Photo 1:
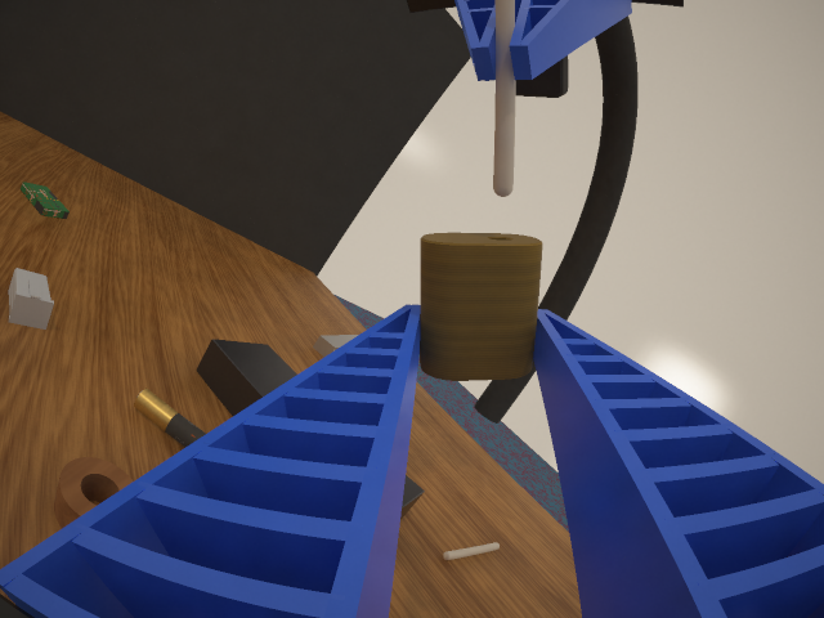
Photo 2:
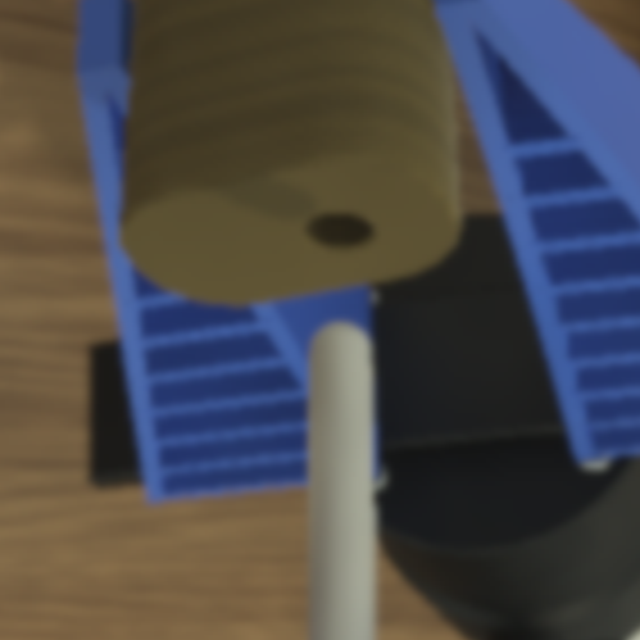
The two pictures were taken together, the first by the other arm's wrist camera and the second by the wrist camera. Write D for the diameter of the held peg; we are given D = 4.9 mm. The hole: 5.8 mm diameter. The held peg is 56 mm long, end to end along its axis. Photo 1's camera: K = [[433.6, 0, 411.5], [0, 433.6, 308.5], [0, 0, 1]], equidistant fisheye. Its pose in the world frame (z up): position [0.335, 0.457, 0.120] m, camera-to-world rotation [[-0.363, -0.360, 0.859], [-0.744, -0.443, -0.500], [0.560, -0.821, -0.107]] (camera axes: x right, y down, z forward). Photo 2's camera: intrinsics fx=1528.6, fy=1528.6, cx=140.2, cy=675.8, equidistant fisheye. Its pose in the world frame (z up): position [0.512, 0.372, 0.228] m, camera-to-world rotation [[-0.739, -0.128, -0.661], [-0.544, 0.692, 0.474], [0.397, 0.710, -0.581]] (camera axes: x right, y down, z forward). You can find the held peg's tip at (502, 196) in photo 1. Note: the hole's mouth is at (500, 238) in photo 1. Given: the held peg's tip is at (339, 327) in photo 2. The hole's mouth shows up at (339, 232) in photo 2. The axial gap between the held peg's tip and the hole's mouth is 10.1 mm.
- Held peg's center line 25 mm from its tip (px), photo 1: (505, 96)
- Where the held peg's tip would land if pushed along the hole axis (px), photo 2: (339, 223)
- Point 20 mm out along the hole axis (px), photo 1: (502, 155)
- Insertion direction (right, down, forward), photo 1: [0.00, 0.96, 0.29]
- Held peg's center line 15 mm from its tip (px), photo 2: (341, 493)
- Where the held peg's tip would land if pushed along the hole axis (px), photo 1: (501, 237)
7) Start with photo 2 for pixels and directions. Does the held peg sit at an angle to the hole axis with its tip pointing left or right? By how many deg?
0.7° left
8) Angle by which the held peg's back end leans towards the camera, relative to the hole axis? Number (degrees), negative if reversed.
2.2
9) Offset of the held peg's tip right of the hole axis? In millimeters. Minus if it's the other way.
0.1
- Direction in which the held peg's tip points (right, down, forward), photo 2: [0.05, -0.95, 0.30]
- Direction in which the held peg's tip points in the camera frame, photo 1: [-0.02, 0.97, 0.26]
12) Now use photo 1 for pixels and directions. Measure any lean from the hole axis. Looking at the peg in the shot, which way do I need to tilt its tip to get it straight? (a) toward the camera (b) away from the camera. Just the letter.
b
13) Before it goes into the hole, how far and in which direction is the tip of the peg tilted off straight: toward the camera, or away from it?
2.1° toward the camera
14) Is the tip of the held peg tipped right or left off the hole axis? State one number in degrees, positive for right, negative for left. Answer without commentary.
-1.0
